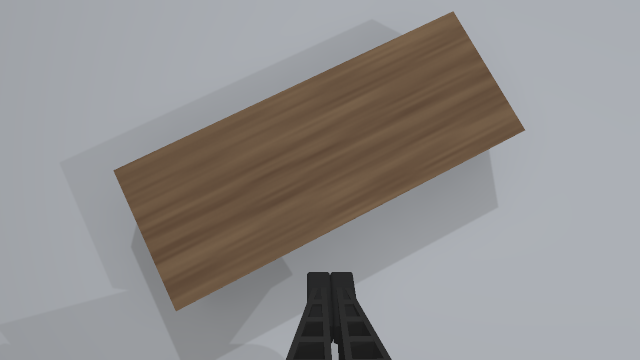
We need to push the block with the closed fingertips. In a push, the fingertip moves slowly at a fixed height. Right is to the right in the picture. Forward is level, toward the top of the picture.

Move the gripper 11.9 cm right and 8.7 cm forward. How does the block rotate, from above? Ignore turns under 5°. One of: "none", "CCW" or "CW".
none

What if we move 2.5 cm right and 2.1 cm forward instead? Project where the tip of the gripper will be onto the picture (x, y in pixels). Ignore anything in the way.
(388, 228)

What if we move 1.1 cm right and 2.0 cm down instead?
(351, 276)

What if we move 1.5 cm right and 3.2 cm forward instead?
(364, 203)
